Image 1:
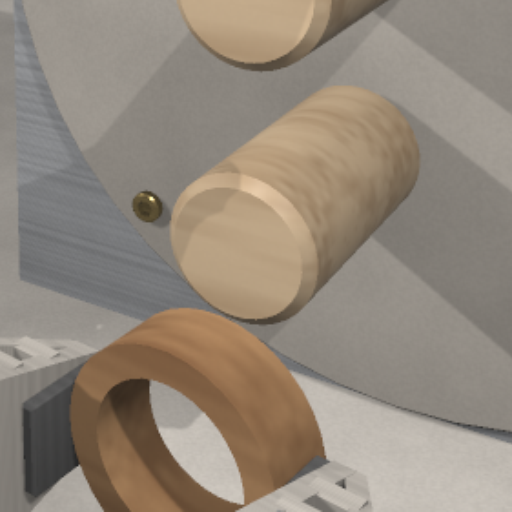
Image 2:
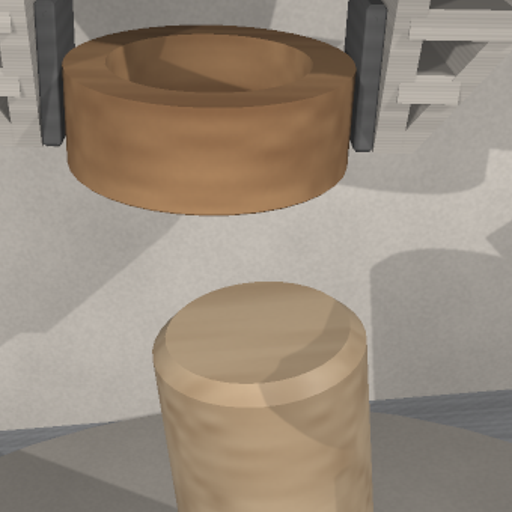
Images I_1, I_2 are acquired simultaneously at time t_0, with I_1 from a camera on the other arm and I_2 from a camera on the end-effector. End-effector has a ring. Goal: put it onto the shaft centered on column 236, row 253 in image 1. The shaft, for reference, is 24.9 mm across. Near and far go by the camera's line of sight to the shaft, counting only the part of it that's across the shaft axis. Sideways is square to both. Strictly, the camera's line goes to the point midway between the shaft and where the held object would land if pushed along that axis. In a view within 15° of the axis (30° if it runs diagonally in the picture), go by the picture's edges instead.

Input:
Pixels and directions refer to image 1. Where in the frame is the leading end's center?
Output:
(218, 422)
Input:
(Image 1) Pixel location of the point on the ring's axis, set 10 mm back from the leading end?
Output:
(178, 455)
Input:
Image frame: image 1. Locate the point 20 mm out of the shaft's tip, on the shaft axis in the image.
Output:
(172, 310)
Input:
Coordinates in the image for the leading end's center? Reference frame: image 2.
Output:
(207, 157)
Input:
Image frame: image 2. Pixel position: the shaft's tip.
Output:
(256, 328)
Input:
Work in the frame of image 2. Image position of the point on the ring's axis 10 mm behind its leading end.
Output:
(208, 82)
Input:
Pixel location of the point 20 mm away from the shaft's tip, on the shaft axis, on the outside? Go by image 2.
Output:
(240, 169)
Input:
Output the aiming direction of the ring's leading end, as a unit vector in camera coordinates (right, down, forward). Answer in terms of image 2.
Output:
[-0.01, 0.89, 0.46]
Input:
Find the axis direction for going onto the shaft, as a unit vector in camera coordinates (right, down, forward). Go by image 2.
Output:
[0.12, 0.88, 0.46]
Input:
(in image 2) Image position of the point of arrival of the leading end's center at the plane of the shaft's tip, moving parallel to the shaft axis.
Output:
(218, 250)
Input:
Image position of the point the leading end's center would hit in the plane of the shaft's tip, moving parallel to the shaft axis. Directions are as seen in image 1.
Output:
(258, 378)
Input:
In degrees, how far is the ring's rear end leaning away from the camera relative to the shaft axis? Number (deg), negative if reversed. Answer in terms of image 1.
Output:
5
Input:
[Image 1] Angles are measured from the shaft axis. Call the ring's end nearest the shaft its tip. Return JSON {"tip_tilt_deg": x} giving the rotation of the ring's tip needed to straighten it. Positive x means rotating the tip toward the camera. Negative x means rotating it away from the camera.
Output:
{"tip_tilt_deg": -5}
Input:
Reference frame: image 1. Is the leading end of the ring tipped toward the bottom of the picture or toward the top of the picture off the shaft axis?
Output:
down
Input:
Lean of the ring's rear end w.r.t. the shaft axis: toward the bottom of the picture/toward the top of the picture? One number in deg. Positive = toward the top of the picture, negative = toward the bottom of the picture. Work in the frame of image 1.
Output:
6
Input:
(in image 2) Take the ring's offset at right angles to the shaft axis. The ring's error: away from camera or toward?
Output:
Away from the camera.
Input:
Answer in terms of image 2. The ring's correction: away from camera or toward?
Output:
Toward the camera.
